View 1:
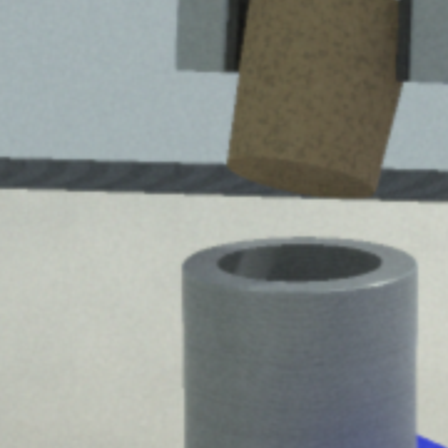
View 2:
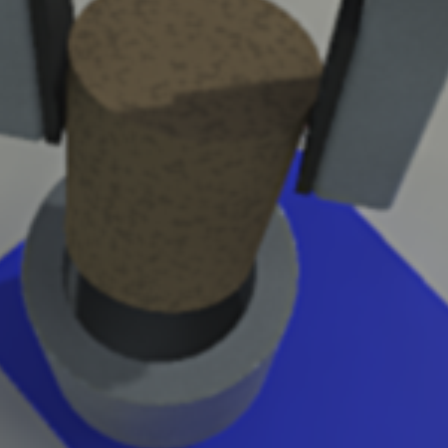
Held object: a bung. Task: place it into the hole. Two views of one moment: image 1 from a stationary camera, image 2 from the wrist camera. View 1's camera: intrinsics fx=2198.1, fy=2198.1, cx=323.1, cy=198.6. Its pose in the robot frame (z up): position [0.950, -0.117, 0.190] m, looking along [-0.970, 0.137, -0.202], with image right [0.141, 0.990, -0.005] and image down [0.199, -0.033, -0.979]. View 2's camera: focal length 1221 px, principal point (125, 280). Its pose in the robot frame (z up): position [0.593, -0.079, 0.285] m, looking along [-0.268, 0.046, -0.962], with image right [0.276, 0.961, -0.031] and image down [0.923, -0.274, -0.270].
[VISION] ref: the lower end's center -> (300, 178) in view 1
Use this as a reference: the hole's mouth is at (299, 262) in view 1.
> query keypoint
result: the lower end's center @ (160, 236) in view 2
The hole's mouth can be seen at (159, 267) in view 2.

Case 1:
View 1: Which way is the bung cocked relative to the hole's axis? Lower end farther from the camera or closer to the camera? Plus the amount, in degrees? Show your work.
If it were straight, the bung would be seen about 79° from end-on
It's seen about 102° from end-on
Its back end leans 102 - 79 = 23° farther from the camera, so its lower end points closer to the camera
Answer: Closer, 23°

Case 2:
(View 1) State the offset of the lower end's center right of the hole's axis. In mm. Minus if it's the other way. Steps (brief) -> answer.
Lower end at (300, 178), hole at (299, 262)
Gap along the axis ≈ 16.5 mm
Pushed straight in, it lands at (301, 262)
Its miss has a component of 1.5 px right
Scale that way ≈ 5.16 px/mm
Offset = 1.5 / 5.16 = 0.3 mm
Answer: 0.3

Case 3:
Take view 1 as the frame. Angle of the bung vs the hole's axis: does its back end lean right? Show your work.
Lower end at (300, 178)
30 mm back along its center line: (330, 31)
If it were straight, that would be at (299, 23)
The difference has a component of 31.1 px right
At about 5.2 px/mm, that's 31.1 / 5.2 = 6.0 mm
Its back end leans asin(6.0 / 30) = 12° that way, so its lower end points left
Answer: Yes

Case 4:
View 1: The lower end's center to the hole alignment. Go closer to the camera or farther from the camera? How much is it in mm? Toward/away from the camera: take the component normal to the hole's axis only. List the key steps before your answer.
View 1: lower end at (300, 178), hole at (299, 262)
View 2: lower end at (160, 236), hole at (159, 267)
Let g be the gap along the axis, d the offset away from view 1's camera, and s the offset to the right in view 1
s ≈ 0.3 mm
In view 1 it looks 16.1 mm out along the axis: 0.97 g + 0.23 d = 16.1
In view 2 it looks 4.7 mm out along the axis: 0.28 g + 0.95 d + 0.14 s = 4.7
Solving: g = 16.6 mm, d = 0.0 mm
Answer: 0.0 mm
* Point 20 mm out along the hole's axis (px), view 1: (299, 160)
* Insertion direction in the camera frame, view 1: [0.01, 0.98, 0.20]
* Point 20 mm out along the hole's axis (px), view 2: (158, 229)
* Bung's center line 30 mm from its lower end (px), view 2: (190, 86)
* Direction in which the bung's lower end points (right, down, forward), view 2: [-0.11, 0.64, 0.76]
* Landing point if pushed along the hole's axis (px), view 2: (160, 267)

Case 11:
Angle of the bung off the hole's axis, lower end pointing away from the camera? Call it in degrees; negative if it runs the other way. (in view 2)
-25

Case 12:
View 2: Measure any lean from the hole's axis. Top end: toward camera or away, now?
away
